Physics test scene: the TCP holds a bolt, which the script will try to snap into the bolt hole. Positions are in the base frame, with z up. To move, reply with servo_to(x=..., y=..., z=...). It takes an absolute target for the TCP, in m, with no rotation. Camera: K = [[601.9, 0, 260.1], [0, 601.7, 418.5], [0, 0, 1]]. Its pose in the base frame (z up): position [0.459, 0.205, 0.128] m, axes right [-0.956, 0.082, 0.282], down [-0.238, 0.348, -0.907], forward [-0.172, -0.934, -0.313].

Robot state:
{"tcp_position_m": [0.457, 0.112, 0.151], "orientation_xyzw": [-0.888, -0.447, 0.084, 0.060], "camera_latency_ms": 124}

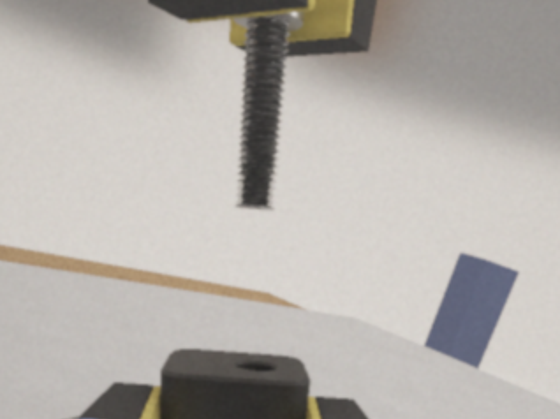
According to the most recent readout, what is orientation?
[-0.888, -0.447, 0.084, 0.060]
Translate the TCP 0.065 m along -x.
servo_to(x=0.392, y=0.112, z=0.151)
